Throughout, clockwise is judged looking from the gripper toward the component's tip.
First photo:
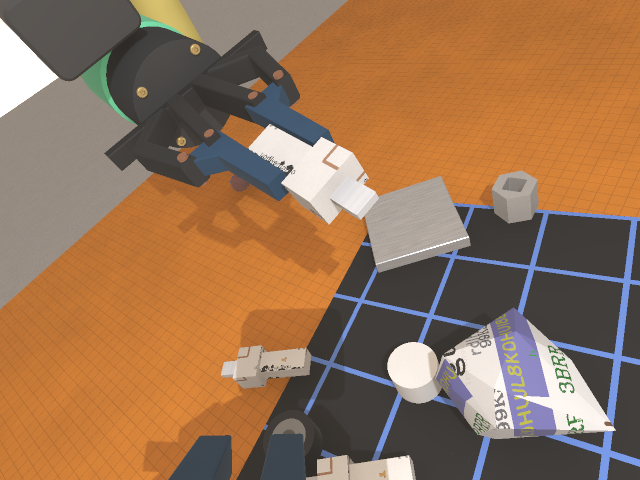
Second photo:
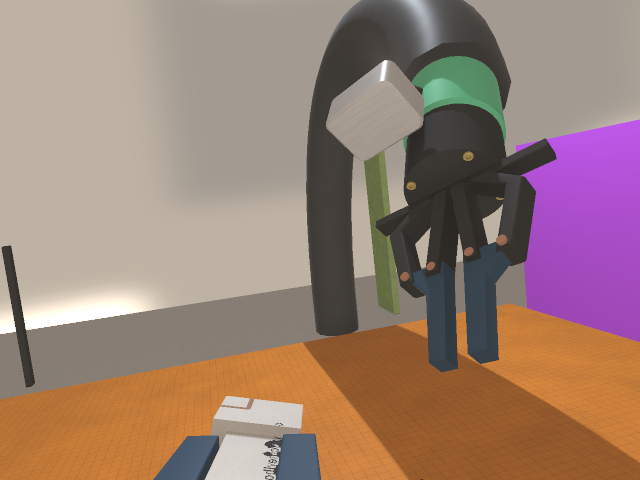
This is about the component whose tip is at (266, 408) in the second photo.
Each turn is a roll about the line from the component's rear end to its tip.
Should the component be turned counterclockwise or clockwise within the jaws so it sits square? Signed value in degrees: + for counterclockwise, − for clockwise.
7.8

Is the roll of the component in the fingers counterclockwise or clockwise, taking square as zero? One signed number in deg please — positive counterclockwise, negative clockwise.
-7.8
